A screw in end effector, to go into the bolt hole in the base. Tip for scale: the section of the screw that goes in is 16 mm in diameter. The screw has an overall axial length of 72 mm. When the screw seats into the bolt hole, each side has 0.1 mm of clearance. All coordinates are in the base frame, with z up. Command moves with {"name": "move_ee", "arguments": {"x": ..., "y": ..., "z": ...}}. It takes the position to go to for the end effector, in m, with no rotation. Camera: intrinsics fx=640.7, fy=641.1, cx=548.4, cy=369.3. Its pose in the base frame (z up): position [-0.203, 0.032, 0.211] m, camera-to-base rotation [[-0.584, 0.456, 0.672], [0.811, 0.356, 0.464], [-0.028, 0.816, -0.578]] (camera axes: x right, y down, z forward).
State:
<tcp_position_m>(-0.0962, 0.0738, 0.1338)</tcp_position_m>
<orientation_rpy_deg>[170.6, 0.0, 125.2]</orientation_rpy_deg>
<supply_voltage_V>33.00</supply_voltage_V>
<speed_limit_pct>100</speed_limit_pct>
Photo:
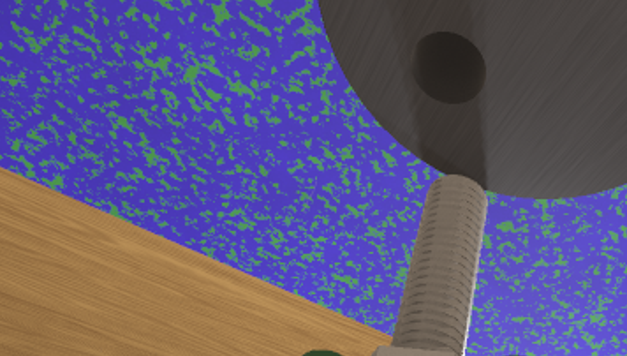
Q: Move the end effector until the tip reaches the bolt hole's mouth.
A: {"name": "move_ee", "arguments": {"x": -0.1254, "y": 0.0552, "z": 0.1335}}

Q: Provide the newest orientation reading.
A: [170.6, 0.0, 125.2]

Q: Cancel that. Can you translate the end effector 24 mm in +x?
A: {"name": "move_ee", "arguments": {"x": -0.0722, "y": 0.0738, "z": 0.1338}}
